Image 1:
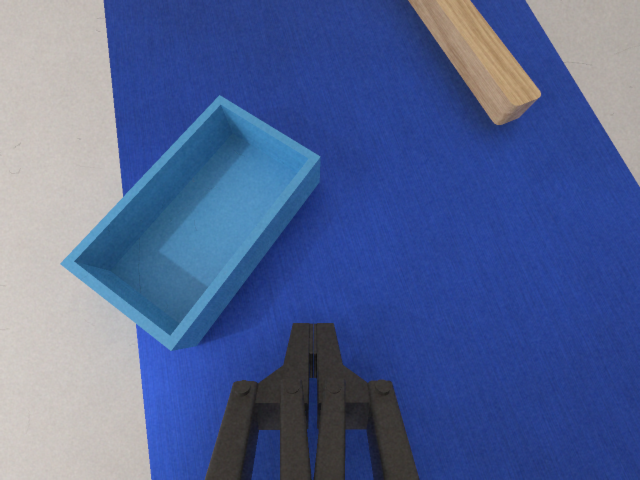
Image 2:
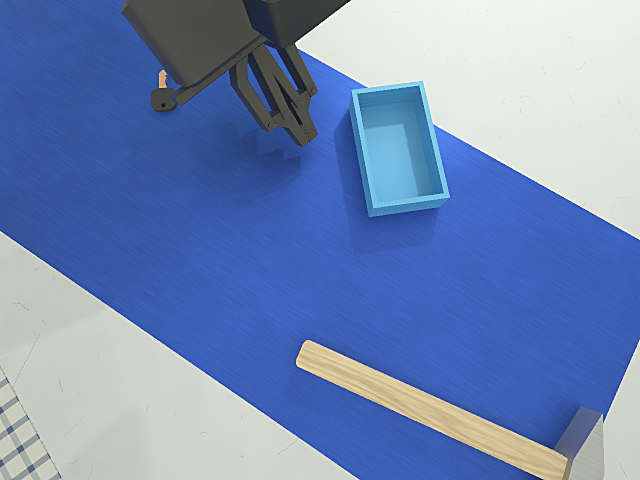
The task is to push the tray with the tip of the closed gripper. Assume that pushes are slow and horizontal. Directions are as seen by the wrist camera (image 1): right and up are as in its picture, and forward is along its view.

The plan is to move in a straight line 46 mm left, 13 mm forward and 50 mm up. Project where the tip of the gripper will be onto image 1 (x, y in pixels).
(213, 217)

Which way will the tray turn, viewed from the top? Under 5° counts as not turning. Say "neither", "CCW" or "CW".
neither
